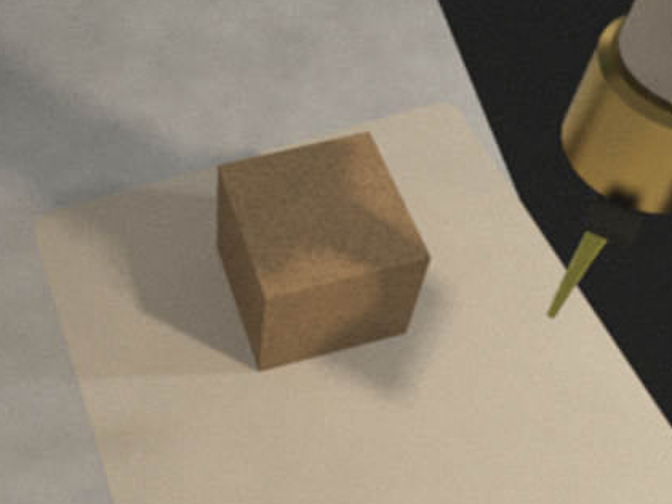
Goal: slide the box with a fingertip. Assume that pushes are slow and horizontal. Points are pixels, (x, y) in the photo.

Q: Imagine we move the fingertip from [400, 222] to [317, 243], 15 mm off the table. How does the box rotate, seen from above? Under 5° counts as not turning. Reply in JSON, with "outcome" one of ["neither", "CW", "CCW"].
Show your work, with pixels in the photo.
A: In the photo, it goes mostly left.
The center of mass is at [314, 251]. Projected to the push's height, it's at [310, 276].
The push's line passes above the center of mass.
Pushing left, above the center of mass, turns it counterclockwise.
Answer: {"outcome": "CCW"}
